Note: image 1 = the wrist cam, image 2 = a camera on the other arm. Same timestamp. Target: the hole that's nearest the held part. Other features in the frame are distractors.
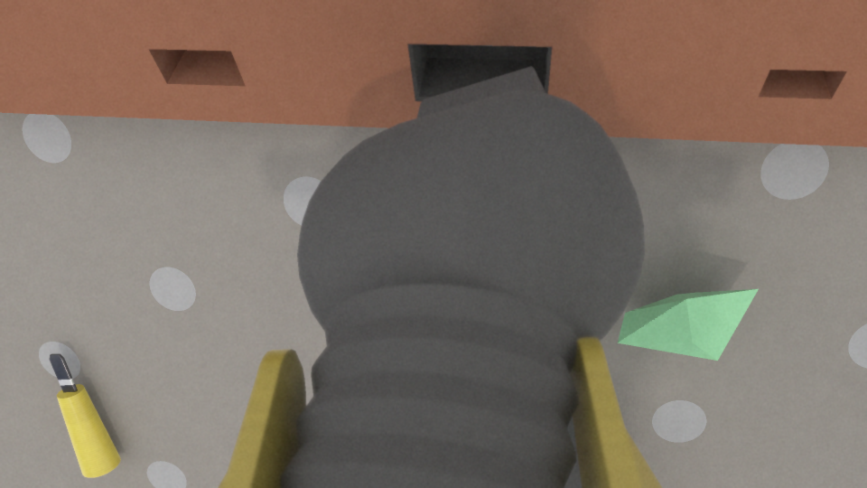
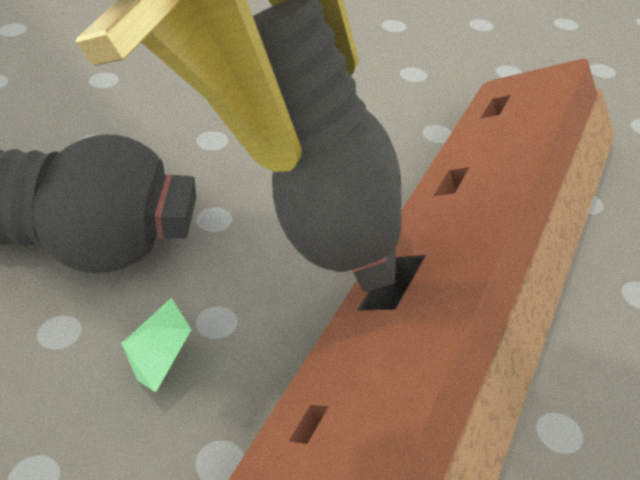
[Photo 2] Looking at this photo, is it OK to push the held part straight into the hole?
Not yet. Twist the held part 24 degrees clockwise, as seen from its back end. Move the held part 1 mm to the right and 1 mm further from the camera. Then slide it straight in.
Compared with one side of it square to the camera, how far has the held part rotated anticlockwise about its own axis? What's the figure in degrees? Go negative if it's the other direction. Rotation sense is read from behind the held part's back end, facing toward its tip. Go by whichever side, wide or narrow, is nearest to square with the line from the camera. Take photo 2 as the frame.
-15
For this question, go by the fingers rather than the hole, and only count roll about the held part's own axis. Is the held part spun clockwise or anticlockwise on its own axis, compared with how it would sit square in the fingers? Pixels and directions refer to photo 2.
anticlockwise
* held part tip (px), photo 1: x=487, y=102
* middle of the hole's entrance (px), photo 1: x=479, y=75
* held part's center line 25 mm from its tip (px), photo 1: x=468, y=216
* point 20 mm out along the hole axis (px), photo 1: x=467, y=158
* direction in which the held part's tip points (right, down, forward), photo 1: [0.16, -0.81, 0.56]
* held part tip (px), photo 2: x=380, y=268
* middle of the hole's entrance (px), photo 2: x=392, y=282
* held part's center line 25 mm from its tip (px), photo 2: x=346, y=196
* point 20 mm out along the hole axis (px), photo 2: x=365, y=228
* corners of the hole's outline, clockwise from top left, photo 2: x=390, y=258, x=424, y=256, x=394, y=308, x=359, y=309
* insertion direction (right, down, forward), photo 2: [0.43, 0.79, 0.44]
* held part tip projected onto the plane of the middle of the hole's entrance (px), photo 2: x=389, y=286
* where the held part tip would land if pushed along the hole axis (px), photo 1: x=490, y=76
